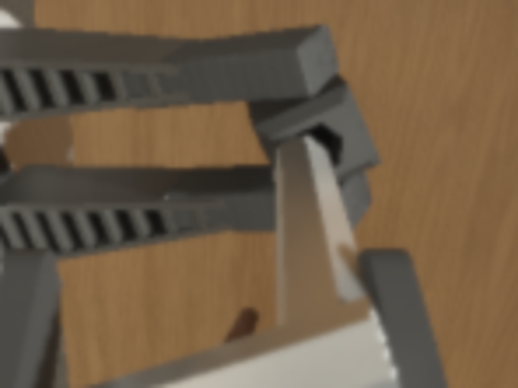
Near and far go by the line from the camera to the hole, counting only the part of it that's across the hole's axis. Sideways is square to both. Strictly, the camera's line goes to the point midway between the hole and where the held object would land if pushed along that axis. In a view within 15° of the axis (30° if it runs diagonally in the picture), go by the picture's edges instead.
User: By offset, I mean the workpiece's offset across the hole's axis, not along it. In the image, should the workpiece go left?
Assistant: No
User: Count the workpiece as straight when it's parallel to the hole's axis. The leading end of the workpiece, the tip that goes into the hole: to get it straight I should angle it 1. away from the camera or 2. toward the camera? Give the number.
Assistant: 2
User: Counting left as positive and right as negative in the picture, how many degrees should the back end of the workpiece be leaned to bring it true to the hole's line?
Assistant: -3°
